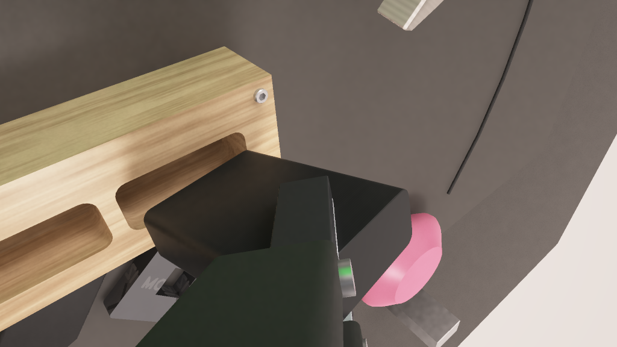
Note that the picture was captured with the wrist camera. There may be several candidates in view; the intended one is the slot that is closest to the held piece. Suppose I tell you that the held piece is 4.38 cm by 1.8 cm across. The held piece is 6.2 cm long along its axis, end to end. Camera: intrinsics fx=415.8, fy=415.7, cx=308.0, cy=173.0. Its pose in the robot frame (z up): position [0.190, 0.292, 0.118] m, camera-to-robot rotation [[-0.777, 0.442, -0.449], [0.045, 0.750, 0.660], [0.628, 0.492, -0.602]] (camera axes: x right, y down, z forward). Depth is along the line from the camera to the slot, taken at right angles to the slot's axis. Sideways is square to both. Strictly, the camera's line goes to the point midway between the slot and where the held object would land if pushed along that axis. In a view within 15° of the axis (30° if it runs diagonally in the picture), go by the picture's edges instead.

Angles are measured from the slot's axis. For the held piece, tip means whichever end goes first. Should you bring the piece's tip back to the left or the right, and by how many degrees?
The right, 15°

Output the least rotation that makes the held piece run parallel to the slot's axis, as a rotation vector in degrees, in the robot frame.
[-14, 11, 0]

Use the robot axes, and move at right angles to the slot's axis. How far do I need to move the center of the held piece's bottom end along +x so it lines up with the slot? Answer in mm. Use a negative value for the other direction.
1.7

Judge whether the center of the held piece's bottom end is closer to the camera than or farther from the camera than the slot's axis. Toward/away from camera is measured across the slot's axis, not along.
farther

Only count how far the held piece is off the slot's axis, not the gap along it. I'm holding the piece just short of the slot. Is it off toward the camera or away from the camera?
It's off away from the camera.

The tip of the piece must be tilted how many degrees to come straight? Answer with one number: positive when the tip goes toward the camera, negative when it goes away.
+10°

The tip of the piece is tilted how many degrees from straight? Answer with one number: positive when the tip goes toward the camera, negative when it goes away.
-10°

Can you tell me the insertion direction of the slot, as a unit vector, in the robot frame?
[0.00, 0.00, -1.00]

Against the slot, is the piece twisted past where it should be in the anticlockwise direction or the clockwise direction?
clockwise

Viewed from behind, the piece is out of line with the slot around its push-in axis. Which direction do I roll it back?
Counterclockwise

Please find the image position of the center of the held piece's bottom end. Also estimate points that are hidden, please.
(209, 200)

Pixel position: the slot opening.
(189, 180)

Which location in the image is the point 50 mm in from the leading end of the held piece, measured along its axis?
(325, 248)

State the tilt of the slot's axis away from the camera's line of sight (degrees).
42 deg

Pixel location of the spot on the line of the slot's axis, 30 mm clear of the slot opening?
(236, 231)

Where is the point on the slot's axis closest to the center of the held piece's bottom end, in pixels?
(202, 193)

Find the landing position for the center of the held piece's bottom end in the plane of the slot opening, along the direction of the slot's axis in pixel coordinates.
(196, 186)
